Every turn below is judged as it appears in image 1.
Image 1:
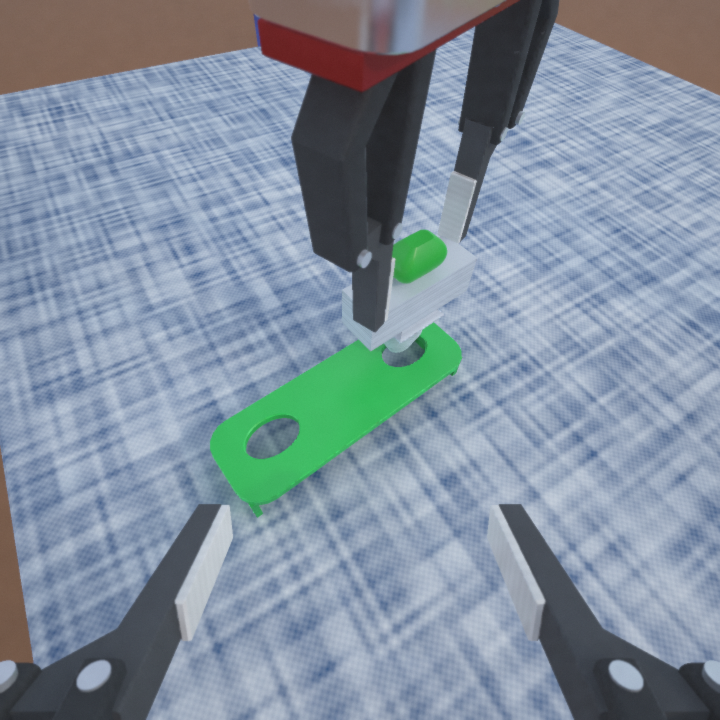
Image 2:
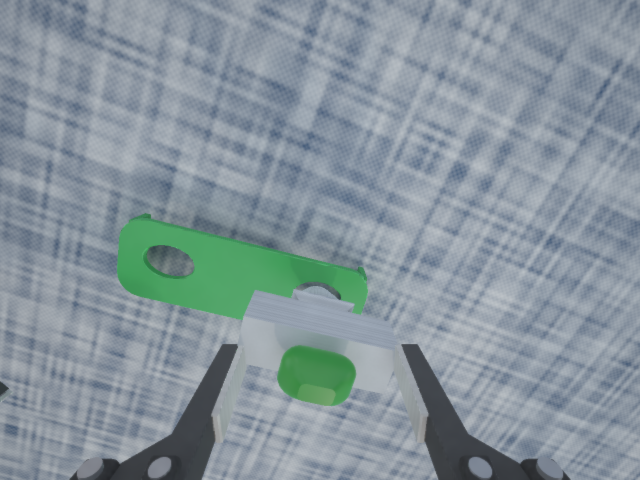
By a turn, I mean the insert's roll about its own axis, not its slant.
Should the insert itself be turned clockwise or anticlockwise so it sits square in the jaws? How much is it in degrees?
Anticlockwise, 15 deg
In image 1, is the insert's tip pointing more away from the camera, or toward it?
Away
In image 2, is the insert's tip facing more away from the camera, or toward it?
Away
